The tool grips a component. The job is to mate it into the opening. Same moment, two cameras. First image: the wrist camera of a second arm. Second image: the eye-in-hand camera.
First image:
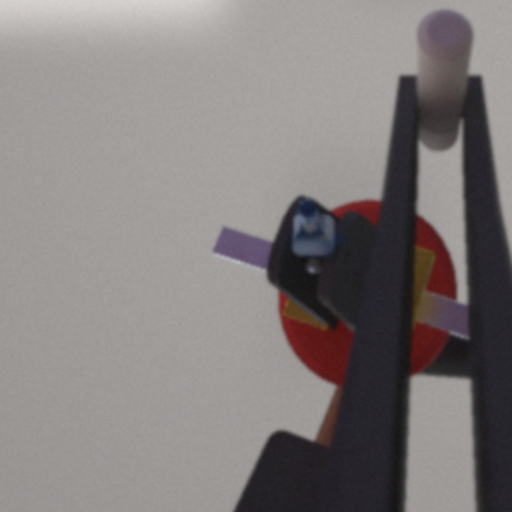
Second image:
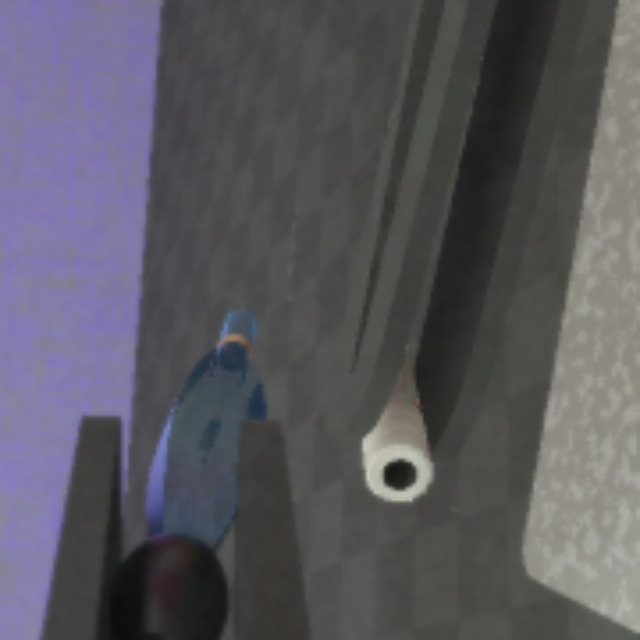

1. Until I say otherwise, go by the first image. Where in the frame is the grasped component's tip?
(307, 208)
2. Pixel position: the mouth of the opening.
(438, 132)
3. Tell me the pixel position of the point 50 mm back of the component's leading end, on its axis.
(317, 250)
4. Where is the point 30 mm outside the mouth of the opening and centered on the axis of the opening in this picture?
(436, 171)
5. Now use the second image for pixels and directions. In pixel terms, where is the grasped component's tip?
(241, 322)
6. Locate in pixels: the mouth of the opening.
(399, 474)
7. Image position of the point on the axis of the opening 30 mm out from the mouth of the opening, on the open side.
(424, 629)
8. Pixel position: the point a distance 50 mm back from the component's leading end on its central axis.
(179, 561)
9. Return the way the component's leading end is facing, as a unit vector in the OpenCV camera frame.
[0.14, -0.38, 0.91]
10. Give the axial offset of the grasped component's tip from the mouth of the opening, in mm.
3.3 mm
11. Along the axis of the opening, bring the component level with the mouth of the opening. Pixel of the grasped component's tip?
(242, 310)
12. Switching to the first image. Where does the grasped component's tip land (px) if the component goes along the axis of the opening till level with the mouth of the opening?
(304, 205)
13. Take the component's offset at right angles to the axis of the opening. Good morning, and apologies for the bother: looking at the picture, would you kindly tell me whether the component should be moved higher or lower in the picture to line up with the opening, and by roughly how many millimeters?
Higher, by 14.1 mm
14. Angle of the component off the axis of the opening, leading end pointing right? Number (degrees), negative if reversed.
5
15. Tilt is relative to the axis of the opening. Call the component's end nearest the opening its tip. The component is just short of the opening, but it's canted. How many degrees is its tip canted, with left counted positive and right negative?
-5°
